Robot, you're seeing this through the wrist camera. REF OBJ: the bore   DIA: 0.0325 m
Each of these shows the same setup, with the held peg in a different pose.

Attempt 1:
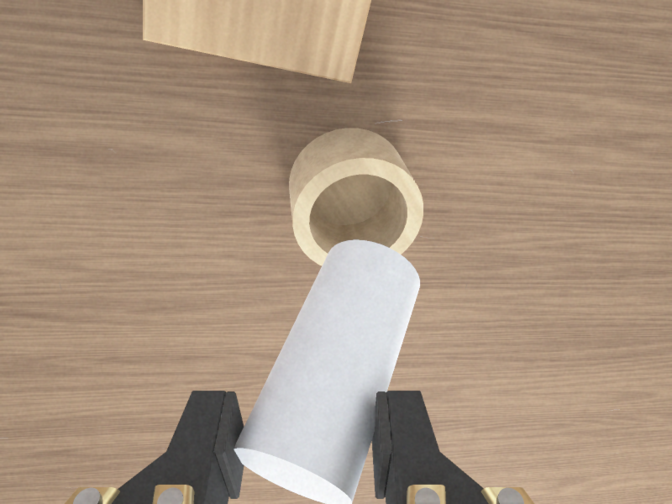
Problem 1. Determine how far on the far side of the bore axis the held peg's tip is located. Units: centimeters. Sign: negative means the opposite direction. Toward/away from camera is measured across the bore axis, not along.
0.62
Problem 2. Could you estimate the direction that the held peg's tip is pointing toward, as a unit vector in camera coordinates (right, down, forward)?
[0.35, -0.73, 0.59]

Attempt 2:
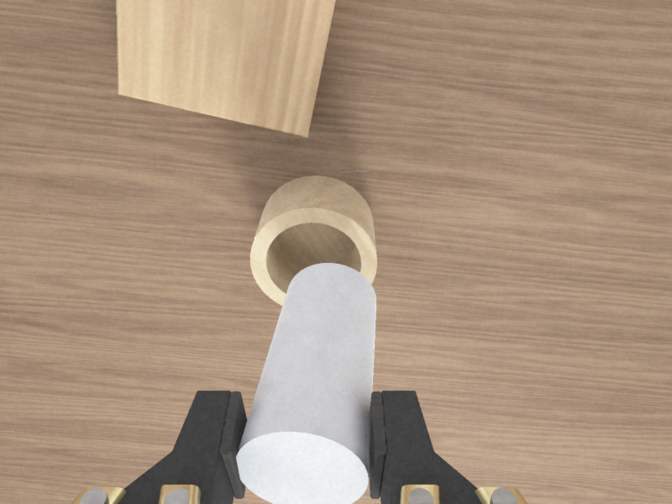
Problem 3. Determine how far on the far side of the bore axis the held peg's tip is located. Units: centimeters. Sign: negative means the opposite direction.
0.44
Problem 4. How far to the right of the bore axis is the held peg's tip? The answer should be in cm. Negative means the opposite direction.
0.67
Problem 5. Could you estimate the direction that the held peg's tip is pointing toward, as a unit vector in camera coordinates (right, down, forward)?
[0.10, -0.54, 0.84]

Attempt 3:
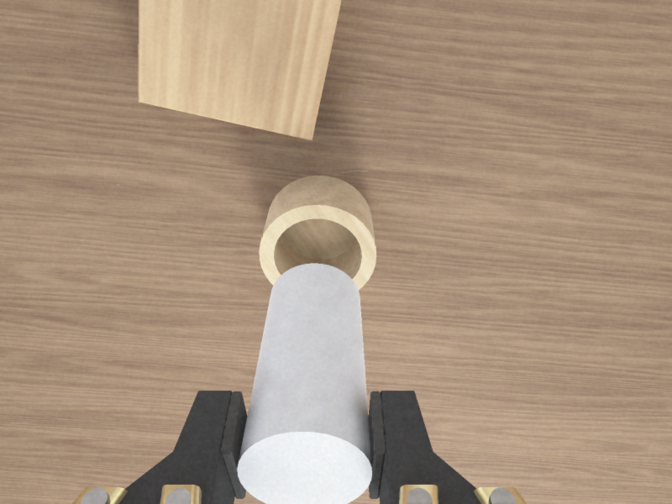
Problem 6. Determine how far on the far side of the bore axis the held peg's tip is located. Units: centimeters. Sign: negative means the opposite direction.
0.00
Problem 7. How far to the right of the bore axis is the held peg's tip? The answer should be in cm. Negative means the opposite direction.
0.00
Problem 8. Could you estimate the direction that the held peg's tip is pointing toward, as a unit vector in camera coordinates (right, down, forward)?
[0.00, -0.53, 0.84]

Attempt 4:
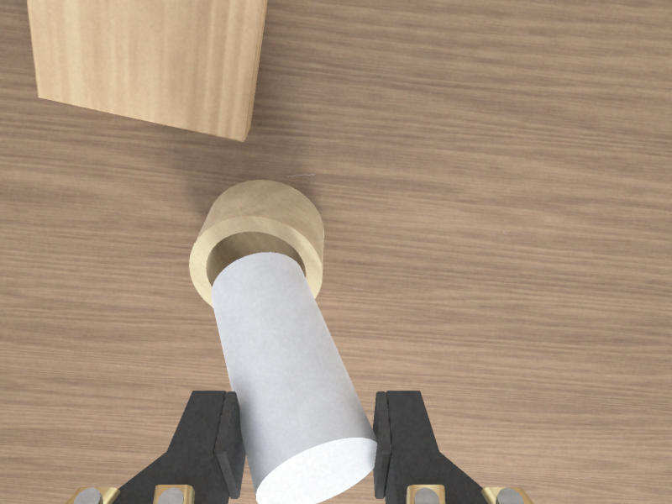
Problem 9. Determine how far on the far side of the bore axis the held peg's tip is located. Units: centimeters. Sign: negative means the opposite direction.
-0.16
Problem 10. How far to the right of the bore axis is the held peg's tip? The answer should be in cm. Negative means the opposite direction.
0.18
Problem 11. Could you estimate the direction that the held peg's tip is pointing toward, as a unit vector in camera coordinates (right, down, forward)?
[-0.34, -0.63, 0.70]

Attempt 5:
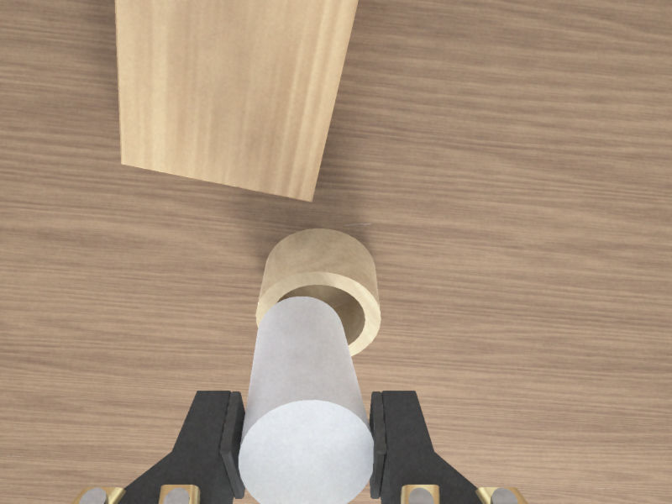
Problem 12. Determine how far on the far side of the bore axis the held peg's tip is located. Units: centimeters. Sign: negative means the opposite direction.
0.06
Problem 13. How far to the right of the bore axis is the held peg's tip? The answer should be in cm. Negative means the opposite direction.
-0.56
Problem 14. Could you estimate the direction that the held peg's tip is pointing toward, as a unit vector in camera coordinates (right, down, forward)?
[-0.10, -0.26, 0.96]

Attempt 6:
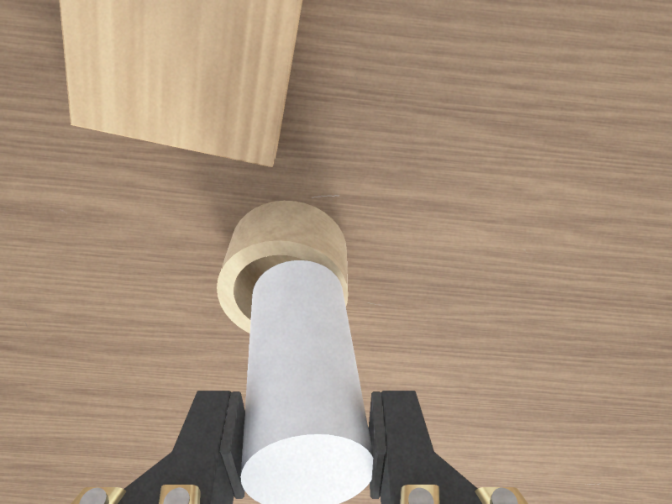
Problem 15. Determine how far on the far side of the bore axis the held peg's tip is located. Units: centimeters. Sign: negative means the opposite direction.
-0.33
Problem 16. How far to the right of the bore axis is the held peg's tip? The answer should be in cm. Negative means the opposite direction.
0.50
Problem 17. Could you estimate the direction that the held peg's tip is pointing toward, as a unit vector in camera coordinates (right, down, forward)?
[-0.11, -0.56, 0.82]

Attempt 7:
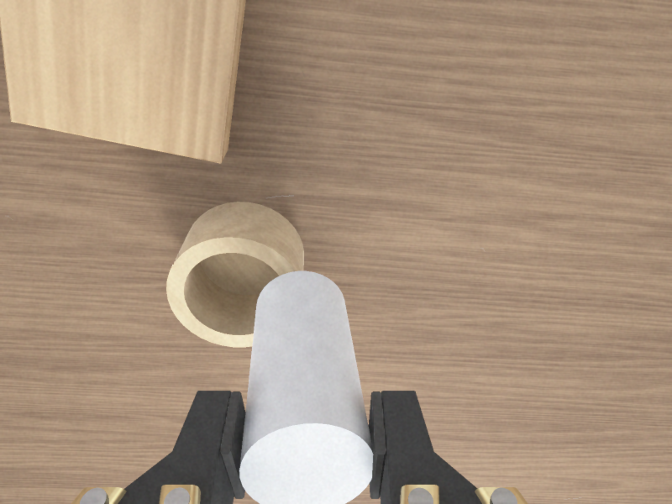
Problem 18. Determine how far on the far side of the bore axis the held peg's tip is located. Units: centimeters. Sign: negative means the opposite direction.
0.11
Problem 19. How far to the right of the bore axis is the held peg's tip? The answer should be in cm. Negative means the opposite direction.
2.14
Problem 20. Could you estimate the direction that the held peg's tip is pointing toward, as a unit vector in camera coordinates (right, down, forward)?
[-0.09, -0.47, 0.88]
